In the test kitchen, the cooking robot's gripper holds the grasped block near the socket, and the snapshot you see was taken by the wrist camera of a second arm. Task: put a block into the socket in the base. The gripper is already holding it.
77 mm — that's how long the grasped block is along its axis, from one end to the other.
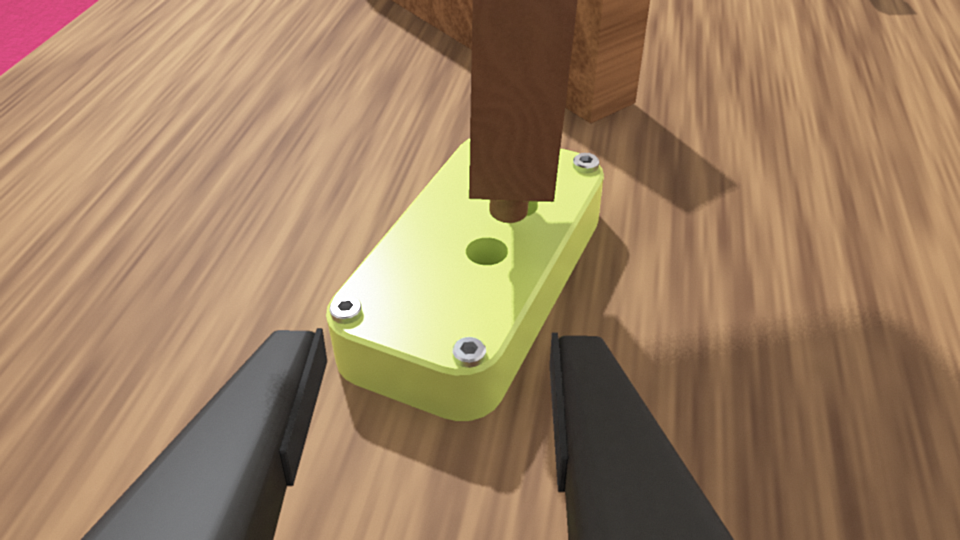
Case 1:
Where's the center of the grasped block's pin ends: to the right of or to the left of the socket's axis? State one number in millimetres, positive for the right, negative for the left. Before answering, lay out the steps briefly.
Tip at [508, 187], socket at [503, 227]
Gap along the axis ≈ 9.3 mm
Pushed straight in, it lands at [507, 219]
Its miss has a component of 4.3 px to the right
Scale that way ≈ 4.36 px/mm
Offset = 4.3 / 4.36 = 1.0 mm
=> 1.0

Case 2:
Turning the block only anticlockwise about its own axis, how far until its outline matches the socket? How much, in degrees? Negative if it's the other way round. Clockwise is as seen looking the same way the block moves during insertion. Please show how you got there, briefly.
Across its tip, its midline runs from [490, 186] to [526, 188]
Matched to the socket, that would run from [491, 182] to [524, 192]
So it's rolled about 23° anticlockwise
=> -23

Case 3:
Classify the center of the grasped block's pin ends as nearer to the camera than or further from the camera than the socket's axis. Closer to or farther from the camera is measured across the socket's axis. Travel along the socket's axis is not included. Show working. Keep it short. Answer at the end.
Tip at [508, 187], socket at [503, 227]
Gap along the axis ≈ 9.3 mm
Pushed straight in, it lands at [507, 219]
Its miss has a component of 7.5 px further from the camera
Scale that way ≈ 2.77 px/mm
Offset = 7.5 / 2.77 = 2.7 mm
=> further

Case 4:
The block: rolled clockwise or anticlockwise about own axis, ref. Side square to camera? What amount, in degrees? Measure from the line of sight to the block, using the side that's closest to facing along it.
anticlockwise, 2°

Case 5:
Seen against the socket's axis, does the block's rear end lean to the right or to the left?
right

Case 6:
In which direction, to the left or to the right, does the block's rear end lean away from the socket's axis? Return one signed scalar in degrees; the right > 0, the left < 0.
2

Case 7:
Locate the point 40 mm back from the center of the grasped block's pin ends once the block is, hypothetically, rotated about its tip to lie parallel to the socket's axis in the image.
[511, 16]

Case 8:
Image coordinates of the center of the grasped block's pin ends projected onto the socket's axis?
[503, 194]

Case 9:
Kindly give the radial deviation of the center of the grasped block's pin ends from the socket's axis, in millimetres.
2.9 mm
